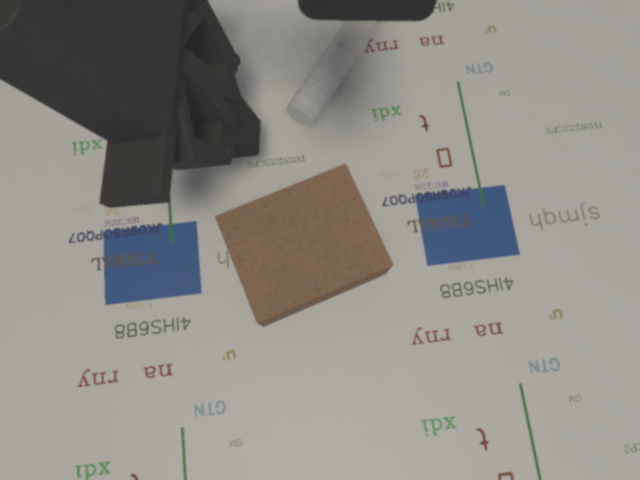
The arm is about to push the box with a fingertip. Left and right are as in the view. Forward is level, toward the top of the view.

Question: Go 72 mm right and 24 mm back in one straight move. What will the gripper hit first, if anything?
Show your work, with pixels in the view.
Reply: Path of the gripper's tip: [239, 140] to [397, 189]
Height above the table: 26 mm to 26 mm
After 33 mm, a finger hits the box at [308, 178].
Answer: The box
